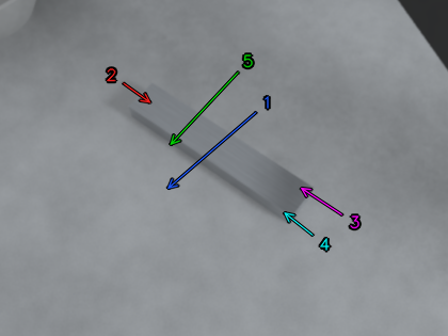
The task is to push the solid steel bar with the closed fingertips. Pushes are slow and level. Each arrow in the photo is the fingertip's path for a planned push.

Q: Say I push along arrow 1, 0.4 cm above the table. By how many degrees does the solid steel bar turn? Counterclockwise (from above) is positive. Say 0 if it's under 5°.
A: 39
